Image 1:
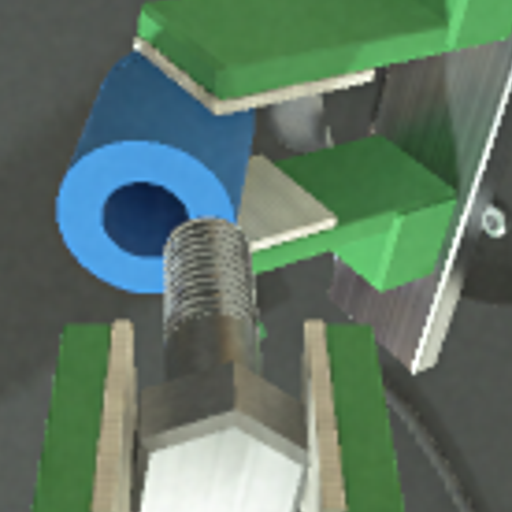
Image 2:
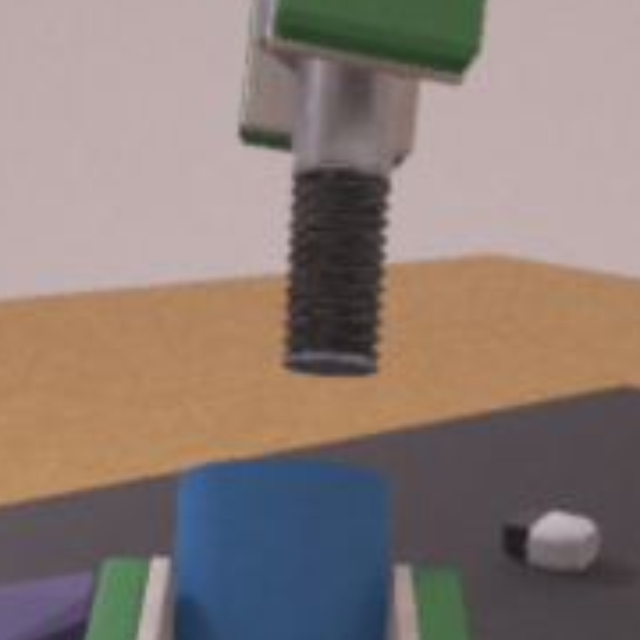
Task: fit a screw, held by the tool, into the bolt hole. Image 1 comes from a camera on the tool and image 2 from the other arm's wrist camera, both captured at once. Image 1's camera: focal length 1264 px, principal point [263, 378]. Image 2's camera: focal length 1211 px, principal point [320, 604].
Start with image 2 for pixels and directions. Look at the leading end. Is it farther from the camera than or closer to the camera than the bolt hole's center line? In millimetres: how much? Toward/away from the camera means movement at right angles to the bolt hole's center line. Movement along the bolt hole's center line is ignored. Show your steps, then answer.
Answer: Image 2: leading end at [330, 369], bolt hole at [284, 483]
Image 1: leading end at [207, 251], bolt hole at [145, 220]
Let g be the gap along the axis, d the offset away from image 2's camera, and s the offset to the right in image 2
s ≈ 4.3 mm
In image 2 it looks 11.2 mm out along the axis: 0.98 g - 0.22 d = 11.2
In image 1 it looks 7.6 mm across the axis (right is positive): -1.0 d - 0.1 s = 7.6
Solving: g = 9.6 mm, d = -8.0 mm
Final answer: closer, 8.0 mm
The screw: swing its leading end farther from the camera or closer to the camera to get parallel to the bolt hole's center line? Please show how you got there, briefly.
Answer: Leading end at [330, 369]
20 mm back along its center line: [342, 163]
If it were straight, that would be at [335, 175]
The difference has a component of 14.0 px closer to the camera
At about 4.87 px/mm, that's 14.0 / 4.87 = 2.9 mm
Its tail end leans asin(2.9 / 20) = 8° that way, so its leading end points farther from the camera
Final answer: closer
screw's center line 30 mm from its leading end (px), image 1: [216, 427]
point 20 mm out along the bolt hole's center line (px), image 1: [117, 320]
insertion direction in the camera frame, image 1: [0.08, -0.64, 0.77]
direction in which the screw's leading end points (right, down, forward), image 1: [-0.06, -0.64, 0.77]
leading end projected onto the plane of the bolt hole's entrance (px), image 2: [327, 465]
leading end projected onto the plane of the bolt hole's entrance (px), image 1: [217, 205]
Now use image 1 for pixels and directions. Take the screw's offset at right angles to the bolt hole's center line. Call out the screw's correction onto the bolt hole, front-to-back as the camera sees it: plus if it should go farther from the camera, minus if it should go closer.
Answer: +4.7 mm
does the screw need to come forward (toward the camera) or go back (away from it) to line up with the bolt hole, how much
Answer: back, 4.7 mm
